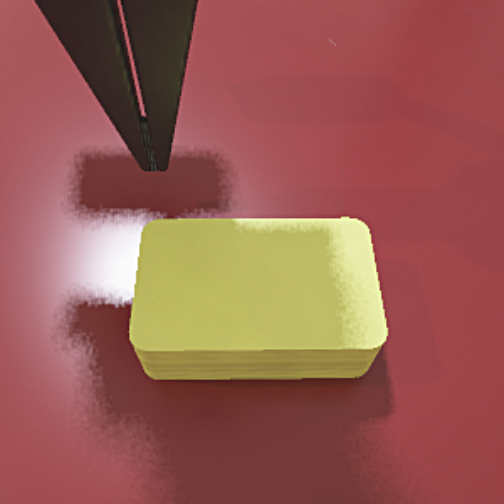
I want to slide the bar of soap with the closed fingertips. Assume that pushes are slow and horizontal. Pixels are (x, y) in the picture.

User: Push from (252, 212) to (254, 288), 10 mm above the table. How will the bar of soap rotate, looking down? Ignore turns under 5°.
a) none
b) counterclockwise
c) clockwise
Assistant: a
